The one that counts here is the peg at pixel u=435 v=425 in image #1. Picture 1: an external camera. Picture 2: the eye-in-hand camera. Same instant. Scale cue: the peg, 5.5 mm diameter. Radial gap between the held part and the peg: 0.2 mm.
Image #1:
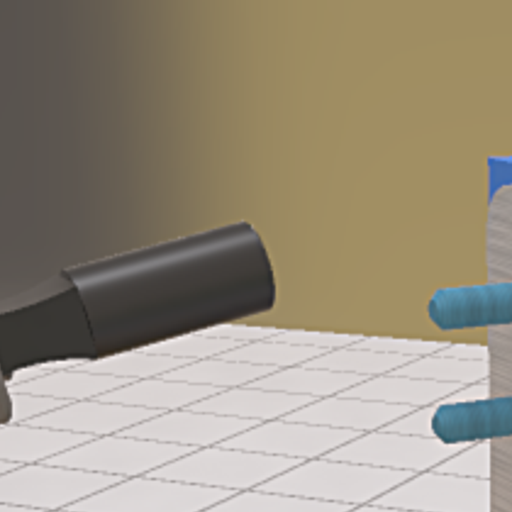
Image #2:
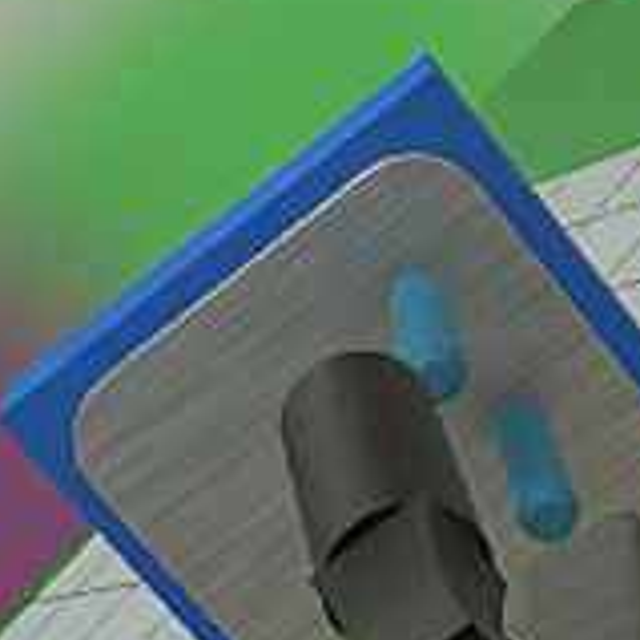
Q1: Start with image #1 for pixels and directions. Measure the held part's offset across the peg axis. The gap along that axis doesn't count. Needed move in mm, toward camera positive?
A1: -1.6 mm

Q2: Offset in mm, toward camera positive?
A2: 1.6 mm

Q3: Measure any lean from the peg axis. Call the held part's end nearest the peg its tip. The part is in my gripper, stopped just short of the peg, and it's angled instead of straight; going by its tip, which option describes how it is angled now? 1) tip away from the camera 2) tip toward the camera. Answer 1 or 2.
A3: 2

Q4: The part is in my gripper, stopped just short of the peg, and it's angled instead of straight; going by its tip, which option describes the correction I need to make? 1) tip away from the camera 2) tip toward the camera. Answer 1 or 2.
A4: 1

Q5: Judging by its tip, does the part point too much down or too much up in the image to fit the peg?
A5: up

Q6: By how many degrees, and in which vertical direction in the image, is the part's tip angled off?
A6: 10° up

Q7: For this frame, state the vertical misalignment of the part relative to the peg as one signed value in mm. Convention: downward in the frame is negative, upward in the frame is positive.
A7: +23.3 mm

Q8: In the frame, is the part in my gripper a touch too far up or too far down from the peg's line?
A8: up
